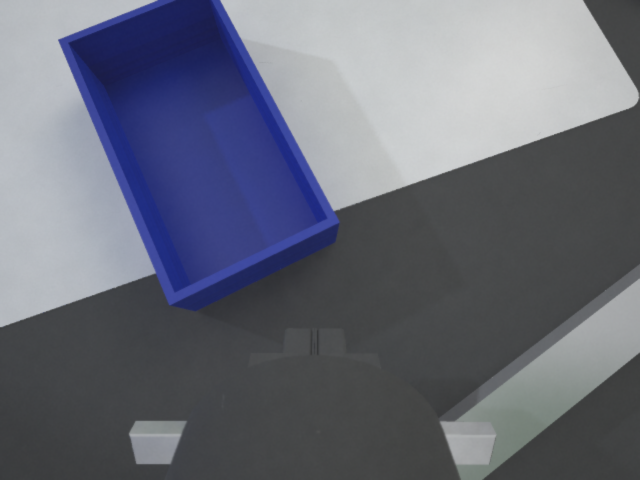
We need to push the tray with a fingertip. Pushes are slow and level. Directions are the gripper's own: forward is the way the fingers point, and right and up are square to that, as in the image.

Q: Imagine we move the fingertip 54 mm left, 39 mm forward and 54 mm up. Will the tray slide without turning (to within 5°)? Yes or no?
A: No

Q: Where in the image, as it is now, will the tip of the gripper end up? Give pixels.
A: [200, 192]

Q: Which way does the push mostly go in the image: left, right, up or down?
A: up

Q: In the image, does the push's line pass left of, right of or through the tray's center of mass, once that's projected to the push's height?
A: Left of it
